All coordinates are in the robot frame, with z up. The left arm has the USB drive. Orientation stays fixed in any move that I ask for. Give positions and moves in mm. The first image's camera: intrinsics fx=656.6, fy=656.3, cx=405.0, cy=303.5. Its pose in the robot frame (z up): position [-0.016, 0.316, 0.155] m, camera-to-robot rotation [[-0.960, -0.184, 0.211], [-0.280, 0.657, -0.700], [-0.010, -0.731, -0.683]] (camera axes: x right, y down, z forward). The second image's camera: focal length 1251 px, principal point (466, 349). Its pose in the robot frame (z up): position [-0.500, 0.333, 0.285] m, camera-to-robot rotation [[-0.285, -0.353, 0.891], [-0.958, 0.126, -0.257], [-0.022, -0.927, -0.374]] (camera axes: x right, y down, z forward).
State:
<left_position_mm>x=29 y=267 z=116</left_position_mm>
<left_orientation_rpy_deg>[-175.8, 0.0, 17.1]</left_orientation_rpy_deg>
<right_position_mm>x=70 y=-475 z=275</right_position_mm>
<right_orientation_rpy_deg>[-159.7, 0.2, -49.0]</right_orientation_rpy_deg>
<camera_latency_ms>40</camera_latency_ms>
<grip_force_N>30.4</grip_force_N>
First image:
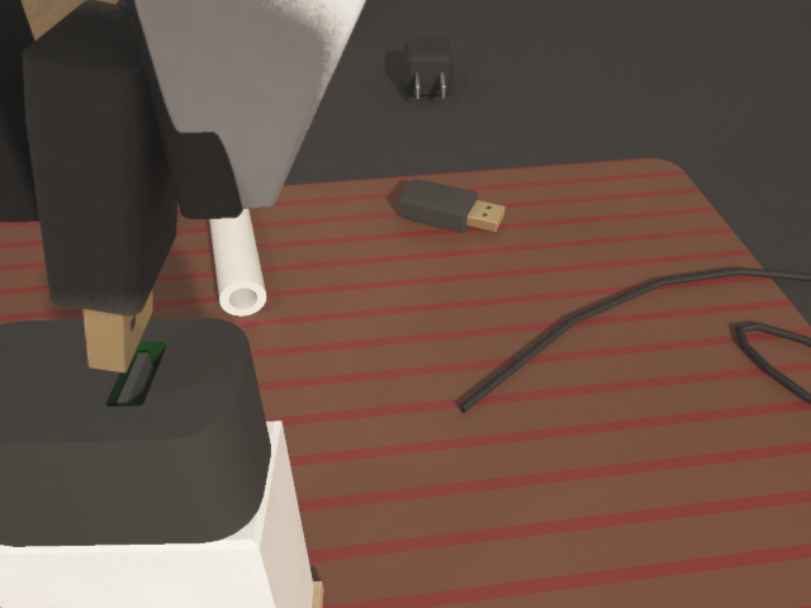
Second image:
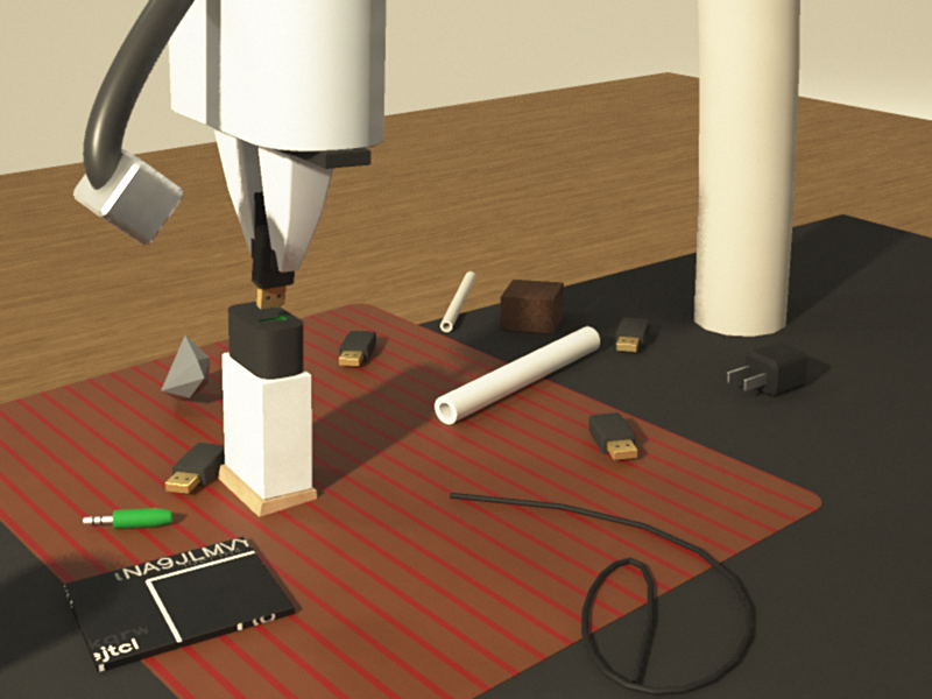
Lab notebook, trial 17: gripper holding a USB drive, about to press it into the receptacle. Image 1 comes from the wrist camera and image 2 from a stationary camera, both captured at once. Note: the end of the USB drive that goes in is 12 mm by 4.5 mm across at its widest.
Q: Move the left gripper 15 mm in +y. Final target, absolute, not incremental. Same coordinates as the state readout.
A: x=29 y=282 z=116
